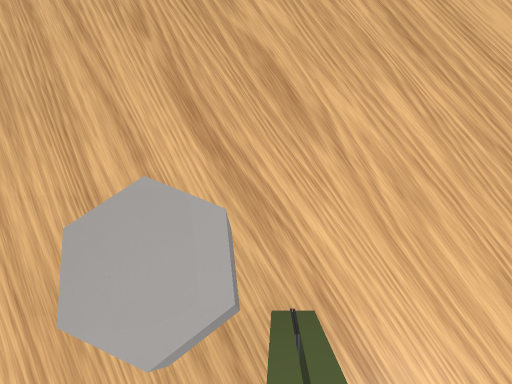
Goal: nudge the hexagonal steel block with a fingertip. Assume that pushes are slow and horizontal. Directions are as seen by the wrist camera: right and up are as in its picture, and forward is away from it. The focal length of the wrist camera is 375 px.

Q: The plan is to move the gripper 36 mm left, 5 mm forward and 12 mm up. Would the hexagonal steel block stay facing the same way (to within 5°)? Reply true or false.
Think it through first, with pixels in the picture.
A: The push goes from (292, 325) to (189, 285).
In the picture, it goes mostly left.
The center of mass is at (156, 271). Projected to the push's height, it's at (161, 274).
The push's line passes through the center of mass.
Pushing left, through the center of mass, slides it with almost no turn.
Answer: true
